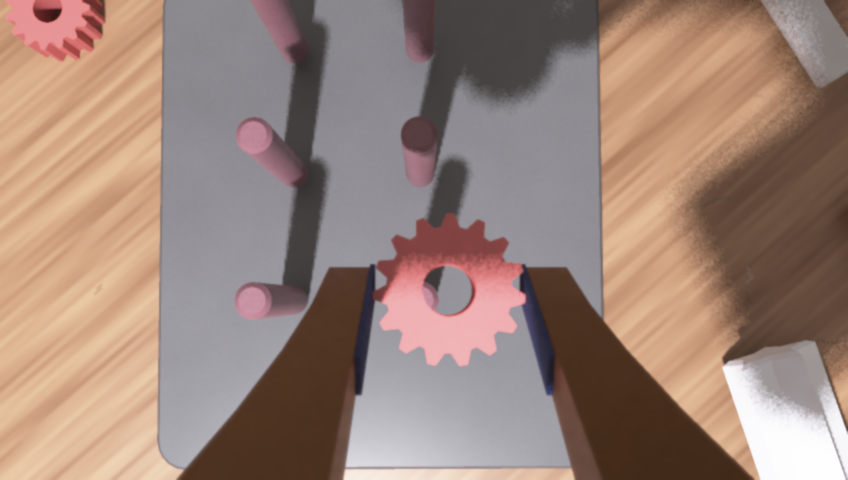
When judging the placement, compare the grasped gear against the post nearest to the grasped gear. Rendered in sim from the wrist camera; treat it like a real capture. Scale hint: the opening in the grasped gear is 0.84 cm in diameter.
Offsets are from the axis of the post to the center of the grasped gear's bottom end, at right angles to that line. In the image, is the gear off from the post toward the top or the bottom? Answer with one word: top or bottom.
top
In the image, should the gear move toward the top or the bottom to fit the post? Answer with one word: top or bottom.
bottom
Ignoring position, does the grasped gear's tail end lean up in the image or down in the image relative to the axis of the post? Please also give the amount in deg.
0°
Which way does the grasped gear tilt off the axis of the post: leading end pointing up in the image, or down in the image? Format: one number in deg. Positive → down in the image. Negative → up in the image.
0
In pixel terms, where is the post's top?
x=419, y=299
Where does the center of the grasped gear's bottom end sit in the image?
x=447, y=290
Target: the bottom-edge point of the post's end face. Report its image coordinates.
x=419, y=313
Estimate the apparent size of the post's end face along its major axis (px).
27 px
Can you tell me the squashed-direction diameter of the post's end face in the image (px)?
27 px
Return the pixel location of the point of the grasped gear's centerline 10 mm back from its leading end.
x=448, y=289
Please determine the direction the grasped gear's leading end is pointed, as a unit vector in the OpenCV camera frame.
[0.00, 0.06, 1.00]
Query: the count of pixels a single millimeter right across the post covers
4.6
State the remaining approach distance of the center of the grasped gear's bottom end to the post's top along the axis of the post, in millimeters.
Can't tell exactly when looking along the axis: probably 26 to 47 mm. A side view would help.
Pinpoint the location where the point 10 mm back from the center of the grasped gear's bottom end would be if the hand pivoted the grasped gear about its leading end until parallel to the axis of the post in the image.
x=448, y=289
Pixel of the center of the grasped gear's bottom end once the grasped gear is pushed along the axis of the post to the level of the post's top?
x=441, y=292
